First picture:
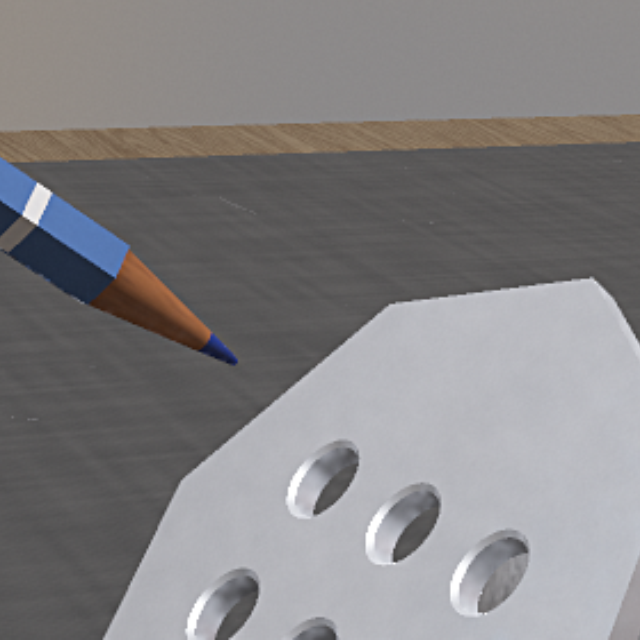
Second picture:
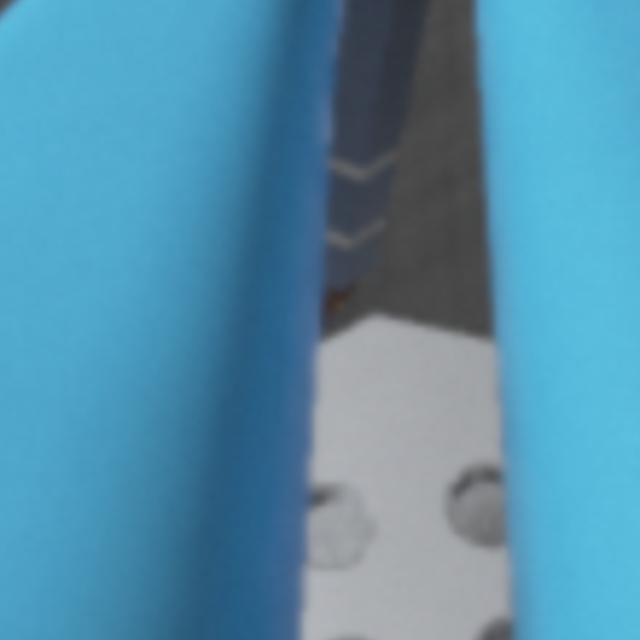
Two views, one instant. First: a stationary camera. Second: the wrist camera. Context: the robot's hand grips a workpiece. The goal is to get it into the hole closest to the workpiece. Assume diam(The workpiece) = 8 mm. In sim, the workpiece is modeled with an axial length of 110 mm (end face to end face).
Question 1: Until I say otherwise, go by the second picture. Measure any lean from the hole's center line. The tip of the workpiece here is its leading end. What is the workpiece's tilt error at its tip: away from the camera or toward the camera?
The tip is off by 8° away from the camera.
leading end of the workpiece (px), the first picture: (235, 362)
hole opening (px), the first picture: (489, 572)
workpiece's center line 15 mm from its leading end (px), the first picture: (119, 284)
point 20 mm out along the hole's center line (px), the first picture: (376, 476)
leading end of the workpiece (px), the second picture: (324, 324)
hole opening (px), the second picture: (331, 526)
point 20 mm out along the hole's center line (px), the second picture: (326, 440)
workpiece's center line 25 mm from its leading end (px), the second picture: (342, 217)
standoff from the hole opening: 43 mm
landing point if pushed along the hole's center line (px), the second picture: (333, 521)
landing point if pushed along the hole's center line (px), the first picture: (490, 576)
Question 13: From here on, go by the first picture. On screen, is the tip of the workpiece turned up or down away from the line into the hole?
up
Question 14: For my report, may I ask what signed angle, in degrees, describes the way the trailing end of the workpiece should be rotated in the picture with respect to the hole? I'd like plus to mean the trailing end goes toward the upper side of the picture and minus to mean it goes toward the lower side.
+5°
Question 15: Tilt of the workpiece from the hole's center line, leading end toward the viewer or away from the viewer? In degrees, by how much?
8 deg toward
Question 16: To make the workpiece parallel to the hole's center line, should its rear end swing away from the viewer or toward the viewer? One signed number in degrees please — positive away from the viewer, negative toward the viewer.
-8
